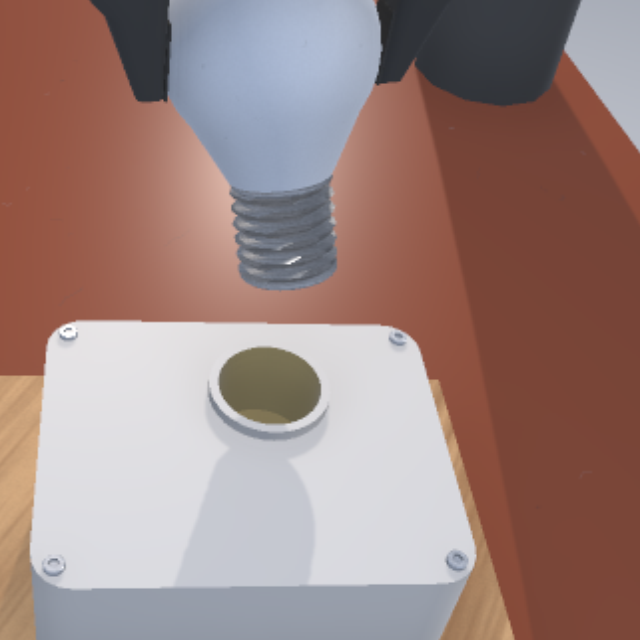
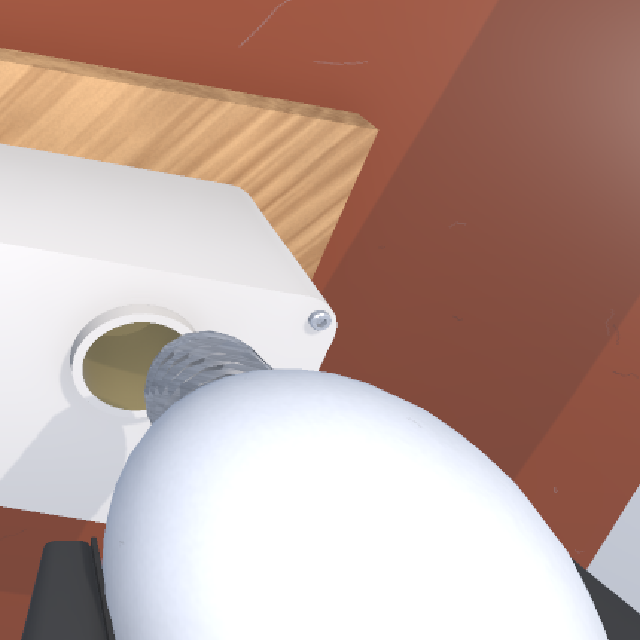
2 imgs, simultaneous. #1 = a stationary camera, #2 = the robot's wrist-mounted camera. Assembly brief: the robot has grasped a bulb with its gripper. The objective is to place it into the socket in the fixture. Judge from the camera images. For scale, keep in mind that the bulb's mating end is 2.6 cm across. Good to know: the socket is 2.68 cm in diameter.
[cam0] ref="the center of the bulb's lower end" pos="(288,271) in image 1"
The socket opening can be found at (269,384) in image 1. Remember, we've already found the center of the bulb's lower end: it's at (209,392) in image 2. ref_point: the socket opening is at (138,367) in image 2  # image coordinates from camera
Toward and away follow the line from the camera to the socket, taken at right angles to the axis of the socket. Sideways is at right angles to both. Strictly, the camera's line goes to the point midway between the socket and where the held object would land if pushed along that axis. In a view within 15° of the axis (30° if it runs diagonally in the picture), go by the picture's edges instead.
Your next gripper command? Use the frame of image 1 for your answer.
Swing the bulb's back end 14 deg right and 17 deg towards the camera, pivoting on its leading end. Shift the bulb 18 mm towards the camera. Then slide it straight in.
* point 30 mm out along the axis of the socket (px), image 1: (284,301)
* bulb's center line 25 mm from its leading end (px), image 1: (280,178)
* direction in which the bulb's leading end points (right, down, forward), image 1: [0.10, 0.91, 0.40]
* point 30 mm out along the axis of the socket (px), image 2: (173,479)
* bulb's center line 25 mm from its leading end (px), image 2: (245,459)
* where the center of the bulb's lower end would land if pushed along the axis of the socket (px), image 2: (175,312)
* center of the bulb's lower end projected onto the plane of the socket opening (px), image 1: (276,336)
